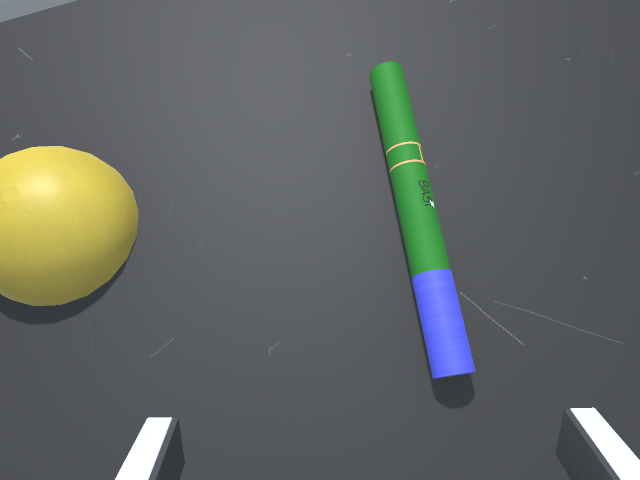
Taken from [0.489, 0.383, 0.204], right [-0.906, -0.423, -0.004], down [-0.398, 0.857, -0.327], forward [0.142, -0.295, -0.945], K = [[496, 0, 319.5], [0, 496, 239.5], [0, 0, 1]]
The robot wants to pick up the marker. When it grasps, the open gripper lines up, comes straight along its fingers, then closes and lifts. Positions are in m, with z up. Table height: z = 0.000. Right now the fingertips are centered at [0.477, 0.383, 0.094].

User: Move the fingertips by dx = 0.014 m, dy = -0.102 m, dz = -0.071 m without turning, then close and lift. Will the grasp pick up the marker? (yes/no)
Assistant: no
